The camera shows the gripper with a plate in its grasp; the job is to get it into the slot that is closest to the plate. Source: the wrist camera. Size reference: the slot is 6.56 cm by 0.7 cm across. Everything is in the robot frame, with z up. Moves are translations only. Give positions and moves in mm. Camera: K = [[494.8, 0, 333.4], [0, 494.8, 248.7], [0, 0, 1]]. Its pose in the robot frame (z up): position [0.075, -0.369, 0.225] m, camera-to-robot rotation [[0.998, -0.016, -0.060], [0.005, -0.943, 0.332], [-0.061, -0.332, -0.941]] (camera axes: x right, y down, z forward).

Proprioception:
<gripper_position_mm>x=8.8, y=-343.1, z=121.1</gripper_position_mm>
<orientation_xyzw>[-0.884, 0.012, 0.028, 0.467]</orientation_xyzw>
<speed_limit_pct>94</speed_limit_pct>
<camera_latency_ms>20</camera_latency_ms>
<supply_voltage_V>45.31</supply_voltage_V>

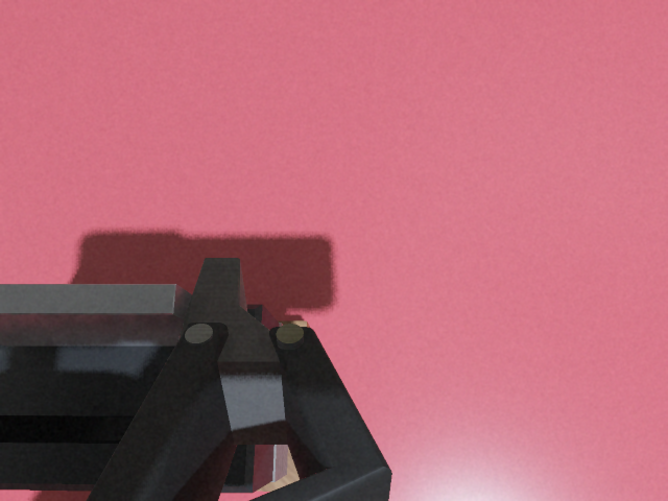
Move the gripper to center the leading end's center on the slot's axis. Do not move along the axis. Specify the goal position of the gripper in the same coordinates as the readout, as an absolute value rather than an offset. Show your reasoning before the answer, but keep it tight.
Now at x=8.8, y=-343.1, z=121.1
Move by x=-0.9, y=-24.6, z=0.0
x: 8.8 - 0.9 = 7.9
y: -343.1 - 24.6 = -367.7
z: 121.1 + 0.0 = 121.1
Answer: x=7.9, y=-367.7, z=121.1
